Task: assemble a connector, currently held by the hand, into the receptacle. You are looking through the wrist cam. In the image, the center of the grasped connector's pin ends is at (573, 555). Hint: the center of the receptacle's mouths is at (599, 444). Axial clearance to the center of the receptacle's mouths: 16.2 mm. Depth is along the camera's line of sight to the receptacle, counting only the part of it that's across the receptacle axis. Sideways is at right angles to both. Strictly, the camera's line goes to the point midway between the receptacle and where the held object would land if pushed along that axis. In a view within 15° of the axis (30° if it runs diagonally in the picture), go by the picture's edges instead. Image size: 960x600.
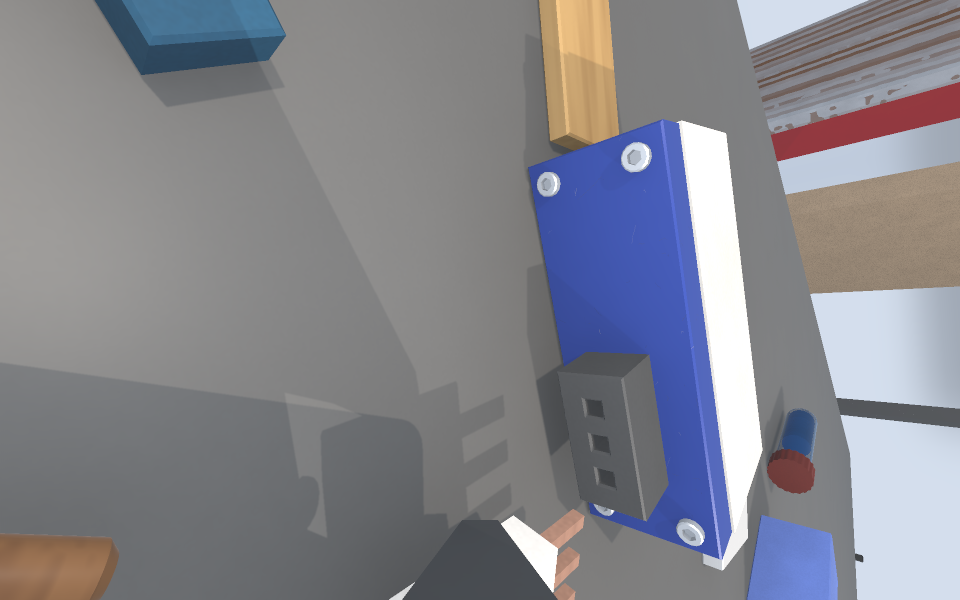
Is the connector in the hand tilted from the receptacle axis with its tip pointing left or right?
right
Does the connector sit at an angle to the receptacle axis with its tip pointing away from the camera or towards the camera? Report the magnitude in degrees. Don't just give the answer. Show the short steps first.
Tip at (573, 555)
10 mm back along its center line: (540, 586)
If it were straight, that would be at (543, 596)
The difference has a component of 3.0 px towards the camera
At about 3.23 px/mm, that's 3.0 / 3.23 = 0.9 mm
Its tail end leans asin(0.9 / 10) = 5° that way, so its tip points away from the camera
So: away, 5°
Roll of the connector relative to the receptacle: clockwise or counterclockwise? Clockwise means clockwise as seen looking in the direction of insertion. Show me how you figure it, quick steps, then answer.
Across its tip, its midline runs from (568, 552) to (579, 560)
Matched to the receptacle, that would run from (568, 553) to (579, 558)
So it's rolled about 12° clockwise
So: clockwise
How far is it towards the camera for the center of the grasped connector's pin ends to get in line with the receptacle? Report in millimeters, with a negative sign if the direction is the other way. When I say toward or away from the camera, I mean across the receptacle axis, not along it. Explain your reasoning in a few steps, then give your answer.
Tip at (573, 555), receptacle at (599, 444)
Gap along the axis ≈ 16.2 mm
Pushed straight in, it lands at (611, 504)
Its miss has a component of 35.7 px away from the camera
Scale that way ≈ 3.38 px/mm
Offset = 35.7 / 3.38 = 10.6 mm
So: 10.6
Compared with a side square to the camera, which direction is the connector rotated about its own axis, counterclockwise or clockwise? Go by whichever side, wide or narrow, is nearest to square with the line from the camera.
counterclockwise
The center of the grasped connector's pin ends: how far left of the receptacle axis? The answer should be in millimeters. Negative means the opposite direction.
-9.0
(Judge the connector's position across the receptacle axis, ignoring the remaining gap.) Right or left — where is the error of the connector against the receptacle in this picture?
Right
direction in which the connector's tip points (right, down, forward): [0.72, -0.08, 0.68]
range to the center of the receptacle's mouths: 9.3 cm
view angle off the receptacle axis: 42°
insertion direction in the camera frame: [0.67, -0.23, 0.71]
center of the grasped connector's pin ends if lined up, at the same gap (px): (558, 487)
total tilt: 9°
